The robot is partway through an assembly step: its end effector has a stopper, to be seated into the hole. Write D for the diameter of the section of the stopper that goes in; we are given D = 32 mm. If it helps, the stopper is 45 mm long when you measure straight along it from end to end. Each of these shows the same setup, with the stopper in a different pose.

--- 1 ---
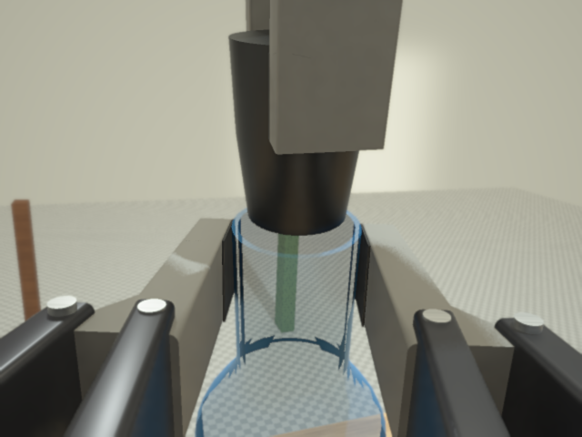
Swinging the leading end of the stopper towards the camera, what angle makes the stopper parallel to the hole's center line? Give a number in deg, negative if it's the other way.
0.0
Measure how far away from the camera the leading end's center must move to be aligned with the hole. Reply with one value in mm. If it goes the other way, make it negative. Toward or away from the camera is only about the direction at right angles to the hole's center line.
0.0
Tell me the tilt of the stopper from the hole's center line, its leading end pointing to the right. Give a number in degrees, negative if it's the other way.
0.0

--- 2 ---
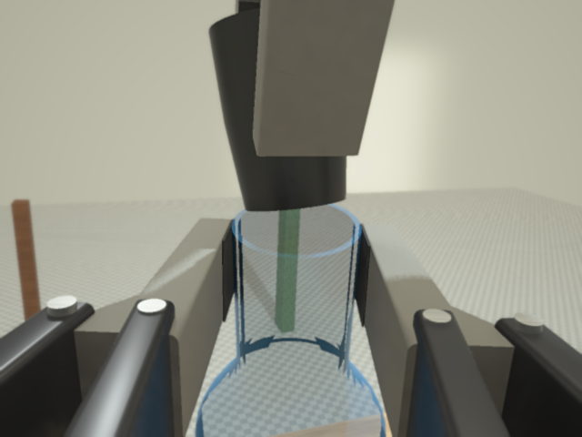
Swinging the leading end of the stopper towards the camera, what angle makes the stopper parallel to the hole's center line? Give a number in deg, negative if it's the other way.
-19.1
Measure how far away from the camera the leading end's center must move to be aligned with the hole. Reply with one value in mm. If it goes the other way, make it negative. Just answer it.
3.0
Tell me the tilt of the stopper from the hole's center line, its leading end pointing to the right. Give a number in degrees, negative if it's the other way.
8.0

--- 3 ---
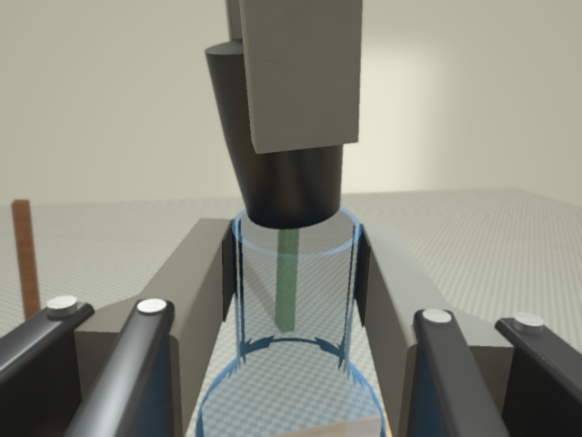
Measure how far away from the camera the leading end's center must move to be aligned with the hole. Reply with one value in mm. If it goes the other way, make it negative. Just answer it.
-6.2
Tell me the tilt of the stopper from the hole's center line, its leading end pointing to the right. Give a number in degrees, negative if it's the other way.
7.8

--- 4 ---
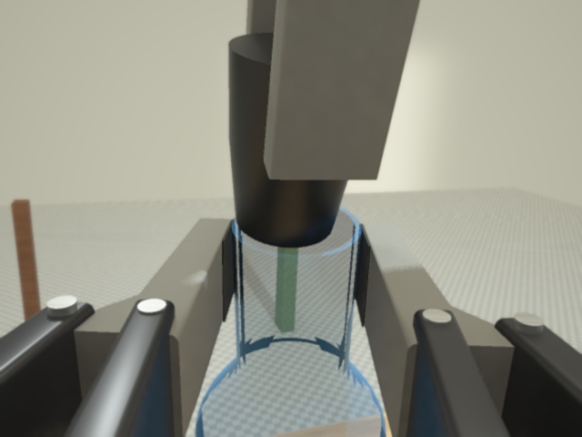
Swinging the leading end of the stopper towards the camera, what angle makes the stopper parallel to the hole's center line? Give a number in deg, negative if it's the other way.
5.1
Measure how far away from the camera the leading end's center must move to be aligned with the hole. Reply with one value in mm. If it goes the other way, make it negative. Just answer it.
0.7
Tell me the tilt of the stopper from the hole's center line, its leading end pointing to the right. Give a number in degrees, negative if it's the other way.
-4.8

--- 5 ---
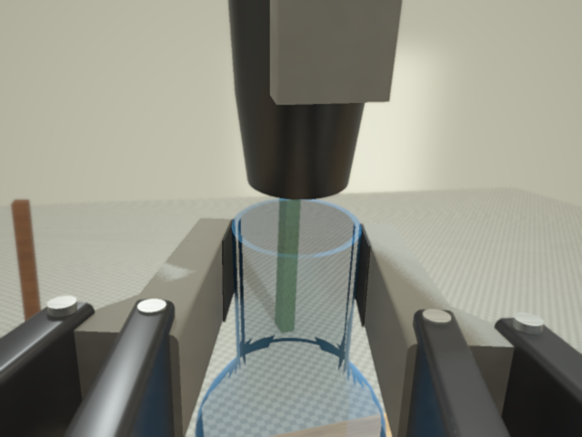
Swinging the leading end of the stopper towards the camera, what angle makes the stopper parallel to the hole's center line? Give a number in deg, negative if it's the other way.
0.0
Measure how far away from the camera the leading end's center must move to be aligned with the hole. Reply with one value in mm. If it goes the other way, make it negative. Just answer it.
0.0
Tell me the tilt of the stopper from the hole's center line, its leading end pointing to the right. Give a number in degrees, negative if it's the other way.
0.0

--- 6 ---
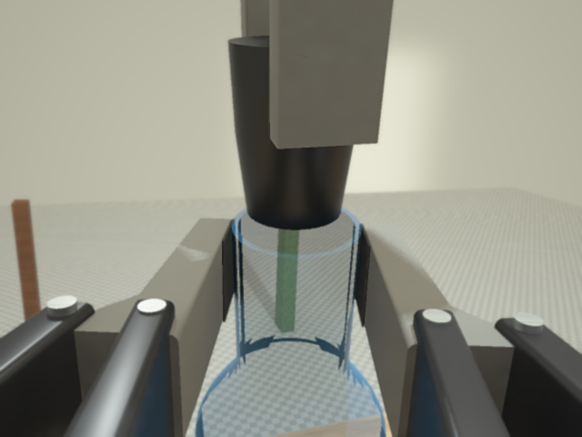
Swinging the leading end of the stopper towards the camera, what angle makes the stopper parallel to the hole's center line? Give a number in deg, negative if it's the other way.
-1.7
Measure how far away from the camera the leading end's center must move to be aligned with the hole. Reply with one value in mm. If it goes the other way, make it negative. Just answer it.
-5.4
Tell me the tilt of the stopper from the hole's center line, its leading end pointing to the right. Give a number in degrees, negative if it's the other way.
0.4

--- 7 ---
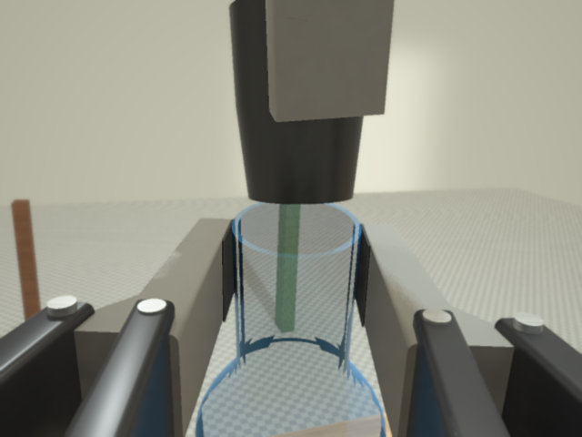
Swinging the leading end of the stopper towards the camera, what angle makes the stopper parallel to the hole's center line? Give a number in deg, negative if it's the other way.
-16.4
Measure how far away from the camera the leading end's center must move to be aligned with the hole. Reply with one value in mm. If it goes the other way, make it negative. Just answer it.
5.8
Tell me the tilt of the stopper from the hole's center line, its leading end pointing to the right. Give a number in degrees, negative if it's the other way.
2.0

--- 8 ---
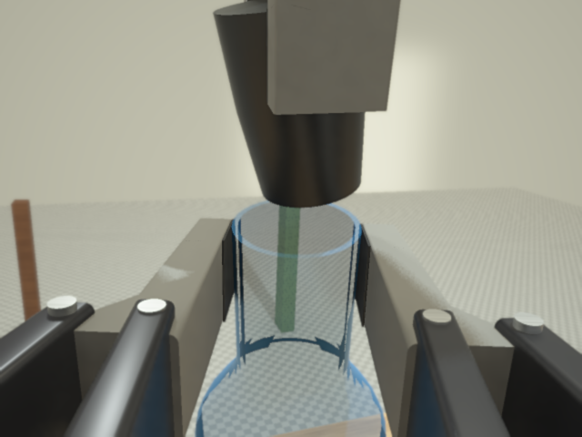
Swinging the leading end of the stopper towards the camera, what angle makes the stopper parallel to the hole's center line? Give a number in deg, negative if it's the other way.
2.8
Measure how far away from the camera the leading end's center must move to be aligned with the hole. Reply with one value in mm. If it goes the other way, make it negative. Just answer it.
-0.8
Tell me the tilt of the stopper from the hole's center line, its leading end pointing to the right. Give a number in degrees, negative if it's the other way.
8.7
